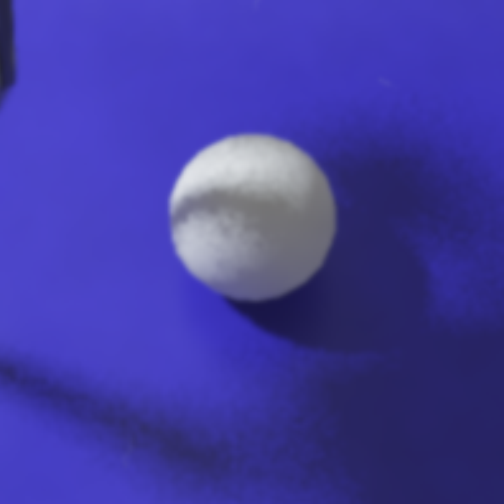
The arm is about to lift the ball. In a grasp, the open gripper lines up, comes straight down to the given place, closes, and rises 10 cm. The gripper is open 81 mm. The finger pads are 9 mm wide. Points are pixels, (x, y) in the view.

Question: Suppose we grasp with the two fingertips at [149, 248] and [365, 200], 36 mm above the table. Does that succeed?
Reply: Yes.
